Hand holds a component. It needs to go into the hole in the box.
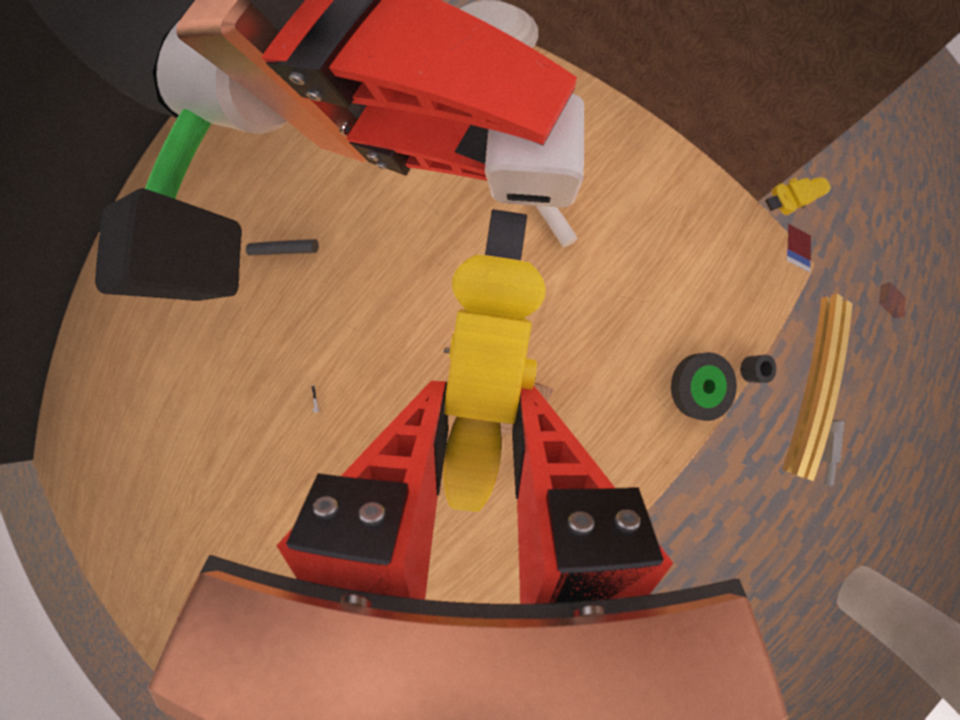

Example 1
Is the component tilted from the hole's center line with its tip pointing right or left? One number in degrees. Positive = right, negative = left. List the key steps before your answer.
Tip at x=509, y=212
50 mm back along its center line: x=482, y=396
If it were straight, that would be at x=494, y=401
The difference has a component of 13.3 px left
At about 3.72 px/mm, that's 13.3 / 3.72 = 3.6 mm
Its tail end leans asin(3.6 / 50) = 4° that way, so its tip points right
=> 4

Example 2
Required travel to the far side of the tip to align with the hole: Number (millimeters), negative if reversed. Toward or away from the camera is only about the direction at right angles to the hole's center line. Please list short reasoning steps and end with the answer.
Tip at x=509, y=212, hole at x=528, y=198
Gap along the axis ≈ 2.9 mm
Pushed straight in, it lands at x=510, y=202
Its miss has a component of 5.9 px to the far side
Scale that way ≈ 1.21 px/mm
Offset = 5.9 / 1.21 = 4.9 mm
=> -4.9

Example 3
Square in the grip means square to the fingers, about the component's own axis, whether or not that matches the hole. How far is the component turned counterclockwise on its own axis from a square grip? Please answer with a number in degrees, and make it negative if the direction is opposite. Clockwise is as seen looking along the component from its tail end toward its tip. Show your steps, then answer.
Across its tip, its midline runs from x=492, y=210 to x=526, y=215
Square in the fingers, that would run from x=492, y=210 to x=526, y=215
So it's rolled about 0°
=> 0

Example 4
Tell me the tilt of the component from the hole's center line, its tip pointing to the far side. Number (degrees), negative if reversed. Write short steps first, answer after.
Tip at x=509, y=212
50 mm back along its center line: x=482, y=396
If it were straight, that would be at x=494, y=401
The difference has a component of 3.1 px to the far side
At about 0.73 px/mm, that's 3.1 / 0.73 = 4.2 mm
Its tail end leans asin(4.2 / 50) = 5° that way, so its tip points to the near side
=> -5

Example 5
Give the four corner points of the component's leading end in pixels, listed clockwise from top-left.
x=492, y=208, x=527, y=214, x=525, y=216, x=492, y=211

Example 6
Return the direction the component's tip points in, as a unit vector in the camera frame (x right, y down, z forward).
[0.14, -0.97, -0.18]

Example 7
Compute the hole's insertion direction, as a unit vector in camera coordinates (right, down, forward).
[0.08, -0.99, -0.09]
